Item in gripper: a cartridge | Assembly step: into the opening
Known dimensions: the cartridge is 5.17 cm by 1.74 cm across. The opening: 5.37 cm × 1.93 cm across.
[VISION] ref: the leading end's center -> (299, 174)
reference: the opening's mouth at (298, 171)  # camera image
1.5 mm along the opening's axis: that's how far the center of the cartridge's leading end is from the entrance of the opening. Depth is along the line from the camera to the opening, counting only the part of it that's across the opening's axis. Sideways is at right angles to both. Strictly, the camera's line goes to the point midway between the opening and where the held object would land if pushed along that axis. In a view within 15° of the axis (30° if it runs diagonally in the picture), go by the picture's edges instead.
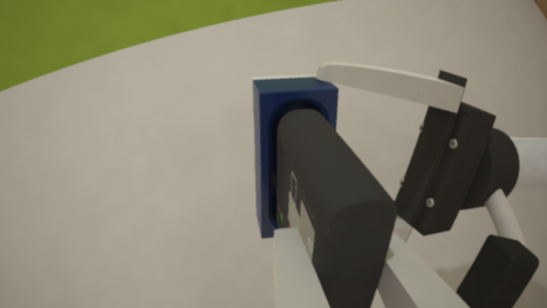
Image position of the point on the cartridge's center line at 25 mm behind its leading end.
(317, 213)
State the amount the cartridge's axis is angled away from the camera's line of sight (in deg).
32
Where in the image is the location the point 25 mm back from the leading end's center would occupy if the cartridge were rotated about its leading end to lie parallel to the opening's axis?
(318, 214)
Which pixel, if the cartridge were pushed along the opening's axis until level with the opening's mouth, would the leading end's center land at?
(298, 173)
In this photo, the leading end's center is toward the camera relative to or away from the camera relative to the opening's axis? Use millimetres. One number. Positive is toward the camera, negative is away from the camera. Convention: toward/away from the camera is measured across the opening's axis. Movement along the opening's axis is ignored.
-0.7
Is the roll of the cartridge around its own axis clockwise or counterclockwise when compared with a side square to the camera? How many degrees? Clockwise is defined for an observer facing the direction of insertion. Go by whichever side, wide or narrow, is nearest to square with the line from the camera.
23° clockwise
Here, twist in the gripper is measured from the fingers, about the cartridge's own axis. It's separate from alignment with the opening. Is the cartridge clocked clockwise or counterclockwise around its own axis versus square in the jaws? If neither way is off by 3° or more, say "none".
none
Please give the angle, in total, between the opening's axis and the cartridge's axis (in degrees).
1
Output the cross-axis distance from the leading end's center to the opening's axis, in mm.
0.7
